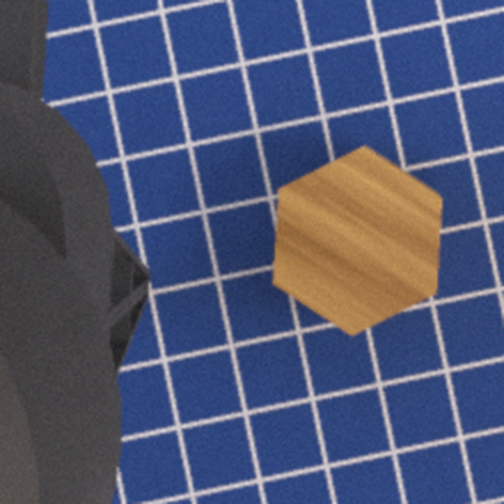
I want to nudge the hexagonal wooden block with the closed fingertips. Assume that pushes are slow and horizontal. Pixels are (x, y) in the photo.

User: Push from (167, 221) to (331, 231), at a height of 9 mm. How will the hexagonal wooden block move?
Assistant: It slides along with almost no turn.
